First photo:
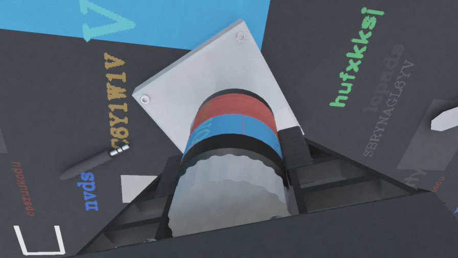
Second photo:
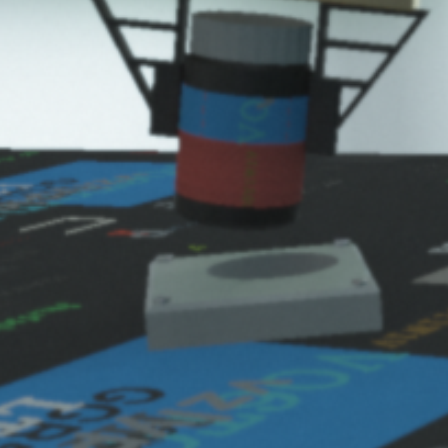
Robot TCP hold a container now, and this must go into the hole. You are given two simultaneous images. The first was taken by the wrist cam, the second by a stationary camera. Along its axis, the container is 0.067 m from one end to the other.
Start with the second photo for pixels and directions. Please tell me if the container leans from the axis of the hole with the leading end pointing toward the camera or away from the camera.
Away
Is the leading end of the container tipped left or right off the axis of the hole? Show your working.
Leading end at (236, 217)
50 mm back along its center line: (248, 69)
If it were straight, that would be at (224, 68)
The difference has a component of 24.5 px right
At about 3.02 px/mm, that's 24.5 / 3.02 = 8.1 mm
Its back end leans asin(8.1 / 50) = 9° that way, so its leading end points left
Answer: Left
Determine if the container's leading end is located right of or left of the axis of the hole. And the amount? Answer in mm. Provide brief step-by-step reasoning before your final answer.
Leading end at (236, 217), hole at (272, 265)
Gap along the axis ≈ 20.0 mm
Pushed straight in, it lands at (241, 275)
Its miss has a component of 32.0 px left
Scale that way ≈ 2.95 px/mm
Offset = 32.0 / 2.95 = 10.8 mm
Answer: 10.8 mm left
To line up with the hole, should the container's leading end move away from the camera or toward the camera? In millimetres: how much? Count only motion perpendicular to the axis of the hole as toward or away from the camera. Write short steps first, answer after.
The second photo: leading end at (236, 217), hole at (272, 265)
The first photo: leading end at (235, 123), hole at (226, 133)
Let g be the gap along the axis, d the offset away from the second photo's camera, and s the offset to the right in the second photo
s ≈ -10.9 mm
In the second photo it looks 17.2 mm out along the axis: 0.98 g + 0.18 d = 17.2
In the first photo it looks -3.9 mm out along the axis: 0.51 g + 0.81 d + 0.28 s = -3.9
Solving: g = 20.1 mm, d = -13.7 mm
Answer: 13.7 mm away
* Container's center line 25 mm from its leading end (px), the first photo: (233, 150)
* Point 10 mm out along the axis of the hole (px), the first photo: (228, 141)
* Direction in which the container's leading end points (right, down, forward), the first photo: [0.05, -0.51, 0.86]
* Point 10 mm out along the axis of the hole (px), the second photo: (270, 236)
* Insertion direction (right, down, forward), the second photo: [0.08, 0.99, 0.12]
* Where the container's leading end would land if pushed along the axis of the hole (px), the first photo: (230, 108)
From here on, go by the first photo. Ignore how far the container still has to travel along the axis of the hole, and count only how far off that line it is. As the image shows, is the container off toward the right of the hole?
Yes
